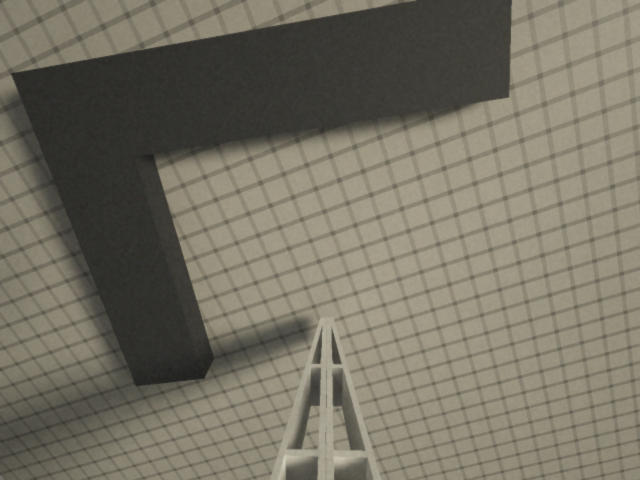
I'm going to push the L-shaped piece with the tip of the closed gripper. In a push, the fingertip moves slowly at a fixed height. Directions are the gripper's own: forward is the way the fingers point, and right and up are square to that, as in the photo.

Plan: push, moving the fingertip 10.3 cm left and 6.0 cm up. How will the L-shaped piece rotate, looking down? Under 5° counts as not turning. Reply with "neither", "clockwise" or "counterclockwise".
clockwise
